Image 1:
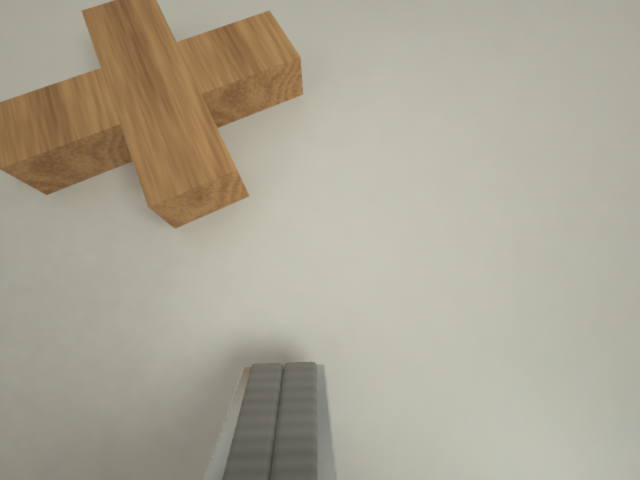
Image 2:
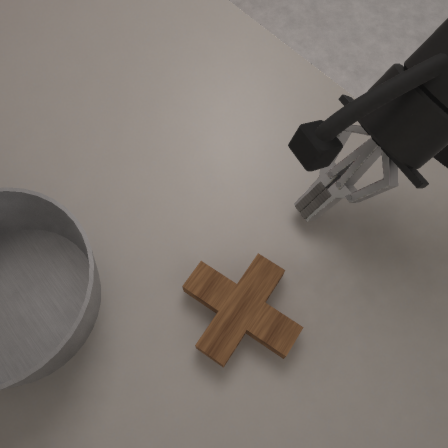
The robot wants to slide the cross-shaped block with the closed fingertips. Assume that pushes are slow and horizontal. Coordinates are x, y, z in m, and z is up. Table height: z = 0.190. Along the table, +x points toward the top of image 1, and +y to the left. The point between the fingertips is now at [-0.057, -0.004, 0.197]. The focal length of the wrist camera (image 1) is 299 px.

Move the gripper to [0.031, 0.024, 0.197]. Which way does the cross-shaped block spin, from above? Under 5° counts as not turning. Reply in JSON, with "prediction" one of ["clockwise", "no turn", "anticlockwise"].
{"prediction": "anticlockwise"}
